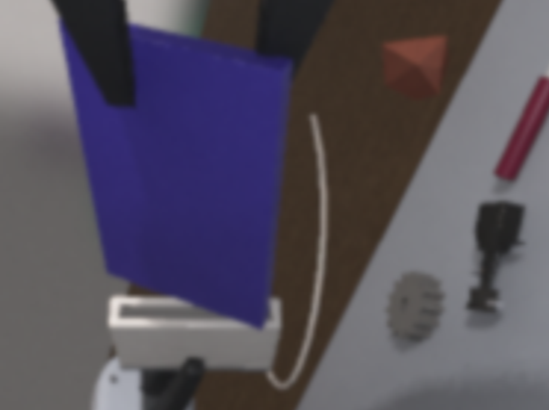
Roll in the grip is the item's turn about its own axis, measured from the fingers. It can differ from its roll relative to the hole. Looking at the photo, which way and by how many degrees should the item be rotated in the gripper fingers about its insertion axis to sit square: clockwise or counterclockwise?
counterclockwise, 26°
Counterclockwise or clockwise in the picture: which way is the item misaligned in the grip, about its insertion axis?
clockwise
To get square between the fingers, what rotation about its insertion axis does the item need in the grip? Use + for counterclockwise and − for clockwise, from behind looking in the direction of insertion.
26°
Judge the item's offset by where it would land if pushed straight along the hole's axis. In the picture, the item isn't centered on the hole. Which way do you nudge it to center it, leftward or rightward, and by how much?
Rightward, 3.8 mm
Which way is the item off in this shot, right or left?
It's off to the left.
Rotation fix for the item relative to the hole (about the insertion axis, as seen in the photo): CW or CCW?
CCW
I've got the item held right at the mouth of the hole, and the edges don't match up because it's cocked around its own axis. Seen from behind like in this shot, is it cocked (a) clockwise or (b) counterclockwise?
a
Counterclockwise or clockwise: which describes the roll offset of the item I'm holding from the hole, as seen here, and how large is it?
Clockwise, 26°.
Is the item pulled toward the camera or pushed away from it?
pulled
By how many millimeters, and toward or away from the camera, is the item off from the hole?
11.9 mm toward the camera.
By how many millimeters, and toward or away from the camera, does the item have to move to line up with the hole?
11.9 mm away from the camera.
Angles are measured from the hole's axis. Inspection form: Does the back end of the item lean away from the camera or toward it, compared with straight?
The back end leans 10° away from the camera.
